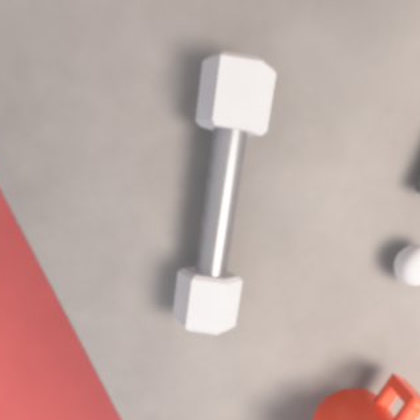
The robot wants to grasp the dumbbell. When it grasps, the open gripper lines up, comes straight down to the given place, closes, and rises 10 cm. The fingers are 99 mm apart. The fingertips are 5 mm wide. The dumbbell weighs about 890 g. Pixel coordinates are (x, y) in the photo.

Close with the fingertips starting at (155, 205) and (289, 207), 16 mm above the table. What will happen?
It's held firmly, and lifts cleanly.
